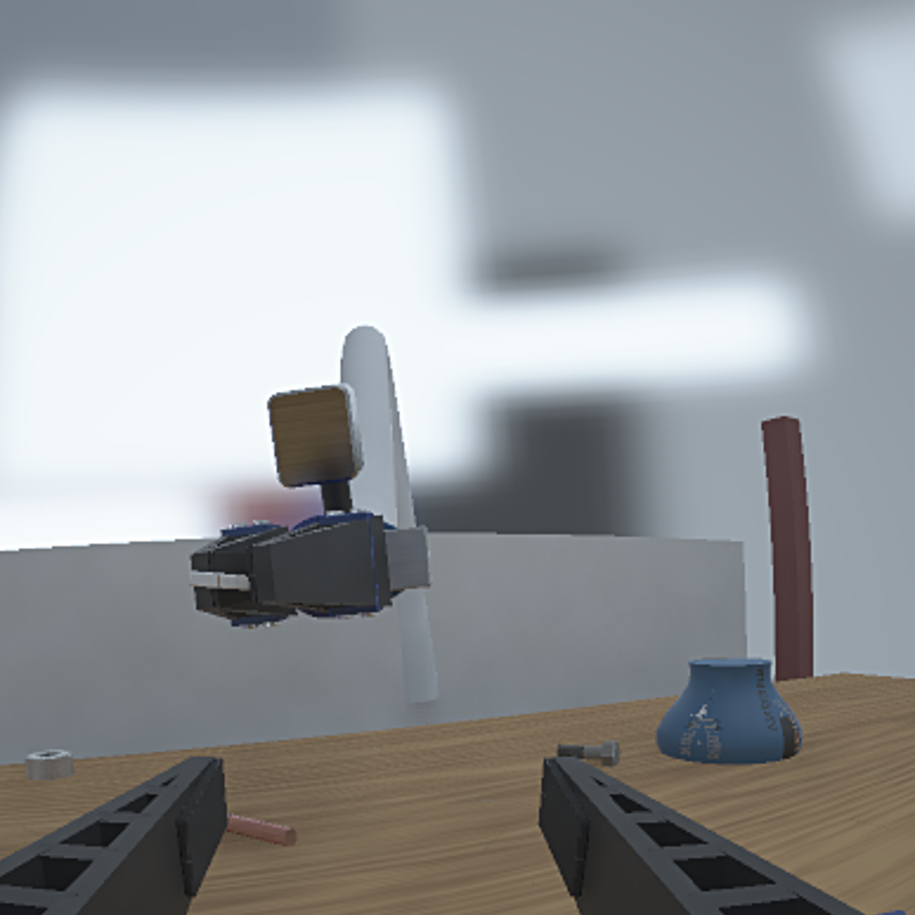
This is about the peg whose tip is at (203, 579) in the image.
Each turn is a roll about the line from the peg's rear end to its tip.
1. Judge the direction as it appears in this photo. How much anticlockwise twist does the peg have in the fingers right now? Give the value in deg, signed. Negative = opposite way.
-11
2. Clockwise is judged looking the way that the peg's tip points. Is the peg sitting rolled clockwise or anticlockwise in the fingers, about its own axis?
Anticlockwise
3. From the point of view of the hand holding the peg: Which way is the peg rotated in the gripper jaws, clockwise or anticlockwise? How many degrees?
Anticlockwise, 11°
